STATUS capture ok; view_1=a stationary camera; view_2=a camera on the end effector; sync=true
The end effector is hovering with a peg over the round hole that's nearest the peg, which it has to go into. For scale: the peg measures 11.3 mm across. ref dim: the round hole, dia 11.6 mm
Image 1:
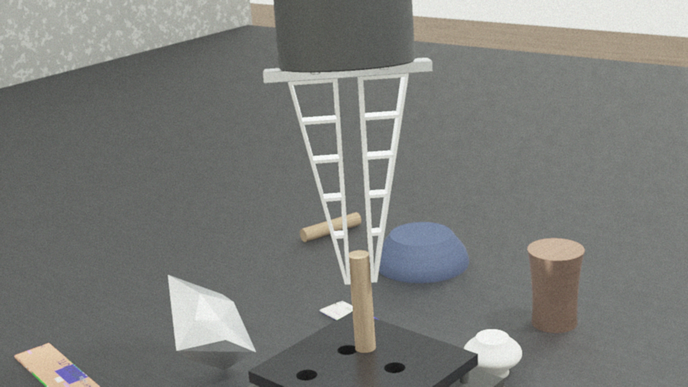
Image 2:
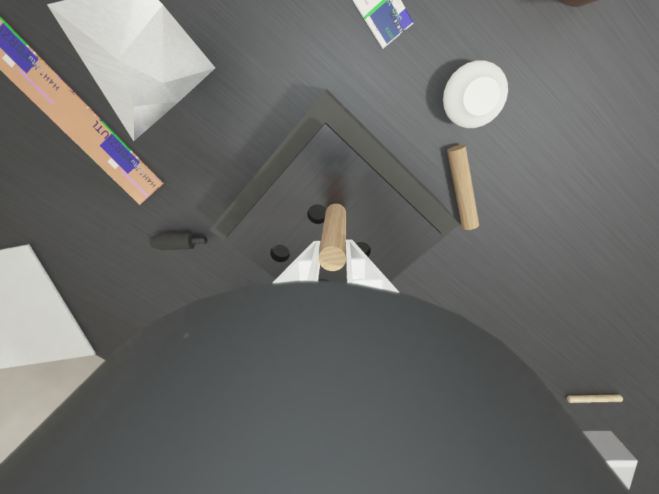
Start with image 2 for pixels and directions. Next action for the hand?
Shift the peg 10.0 mm to the left and 1.6 mm further from the camera. Then push it straight in.
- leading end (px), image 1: (365, 347)
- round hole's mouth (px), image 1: (347, 349)
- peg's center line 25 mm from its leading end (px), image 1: (362, 307)
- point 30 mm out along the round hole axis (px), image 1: (344, 301)
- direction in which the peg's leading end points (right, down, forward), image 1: [0.08, 0.94, 0.33]
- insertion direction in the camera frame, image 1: [0.06, 0.94, 0.35]
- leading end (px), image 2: (335, 213)
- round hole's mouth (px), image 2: (317, 214)
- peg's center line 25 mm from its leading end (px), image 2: (334, 230)
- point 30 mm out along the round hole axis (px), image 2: (314, 236)
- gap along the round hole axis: 0.3 mm
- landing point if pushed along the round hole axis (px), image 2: (335, 213)
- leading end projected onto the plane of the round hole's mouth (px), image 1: (365, 348)
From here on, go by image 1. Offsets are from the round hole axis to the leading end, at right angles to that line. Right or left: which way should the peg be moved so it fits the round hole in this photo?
left
